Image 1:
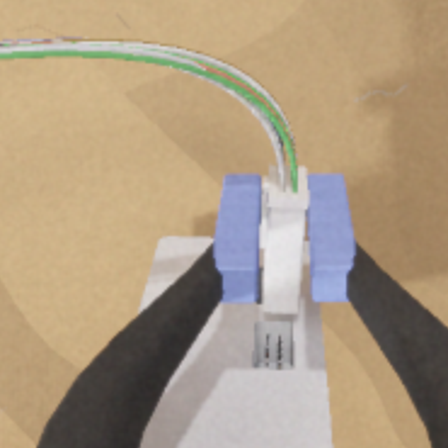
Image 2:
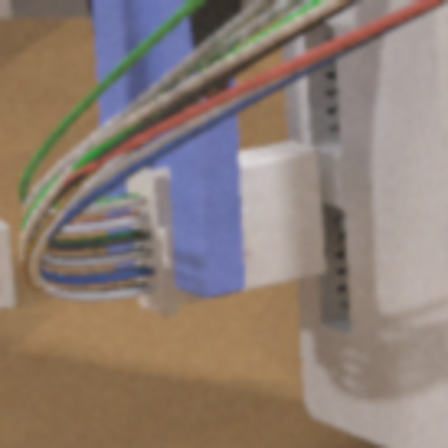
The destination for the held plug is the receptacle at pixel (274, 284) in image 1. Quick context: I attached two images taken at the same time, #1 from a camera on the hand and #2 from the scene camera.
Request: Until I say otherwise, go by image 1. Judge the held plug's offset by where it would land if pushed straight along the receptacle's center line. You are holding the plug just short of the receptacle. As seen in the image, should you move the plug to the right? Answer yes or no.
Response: No
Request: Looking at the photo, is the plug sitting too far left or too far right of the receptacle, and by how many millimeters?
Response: Too far right, 1 mm
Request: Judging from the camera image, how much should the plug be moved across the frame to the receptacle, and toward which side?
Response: 1 mm toward the left
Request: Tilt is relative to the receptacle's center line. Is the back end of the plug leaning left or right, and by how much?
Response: Right, 2°
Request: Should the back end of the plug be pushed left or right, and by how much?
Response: Left, 2°
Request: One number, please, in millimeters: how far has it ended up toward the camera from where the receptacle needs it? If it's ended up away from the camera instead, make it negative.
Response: +9 mm
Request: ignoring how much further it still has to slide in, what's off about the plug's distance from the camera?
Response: it's too close
